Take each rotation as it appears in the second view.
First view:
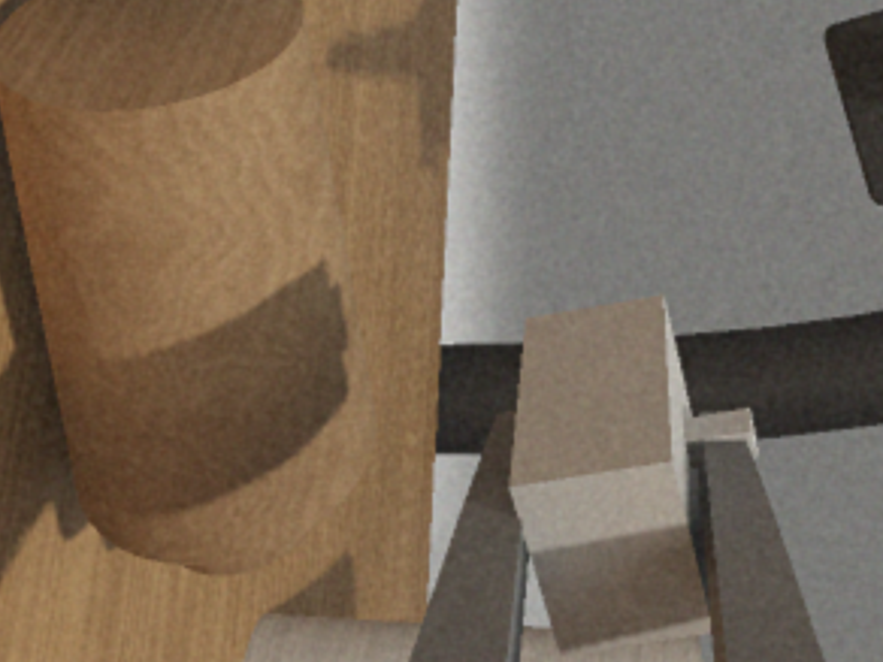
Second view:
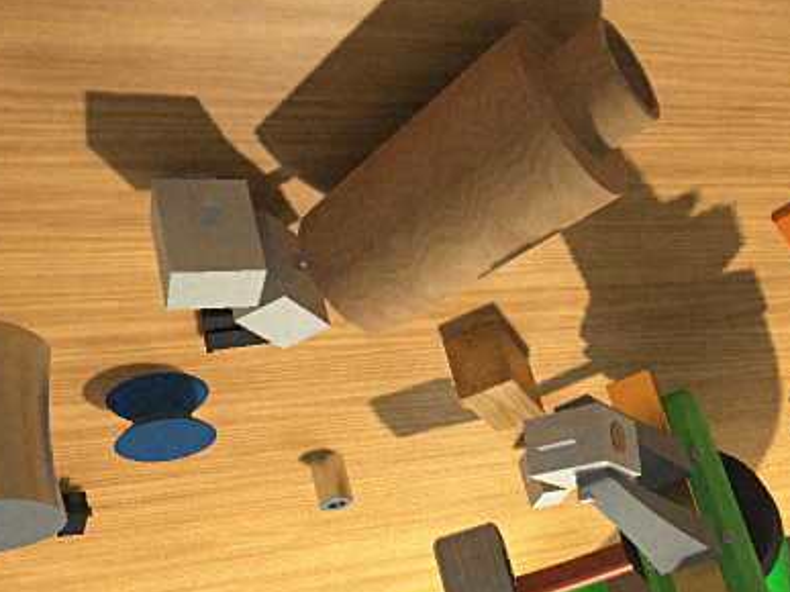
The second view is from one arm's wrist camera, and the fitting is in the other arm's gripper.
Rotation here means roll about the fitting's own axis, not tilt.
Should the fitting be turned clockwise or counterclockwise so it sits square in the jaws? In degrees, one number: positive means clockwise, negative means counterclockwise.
-12
